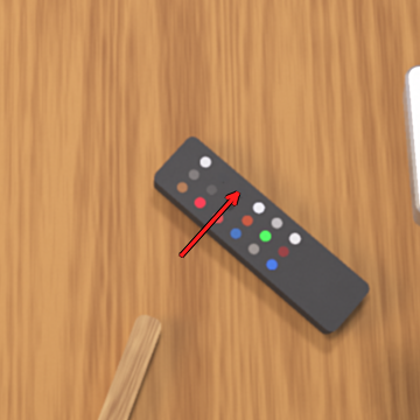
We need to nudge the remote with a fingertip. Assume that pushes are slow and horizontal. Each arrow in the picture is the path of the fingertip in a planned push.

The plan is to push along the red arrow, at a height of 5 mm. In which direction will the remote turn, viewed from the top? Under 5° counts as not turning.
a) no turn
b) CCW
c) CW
c
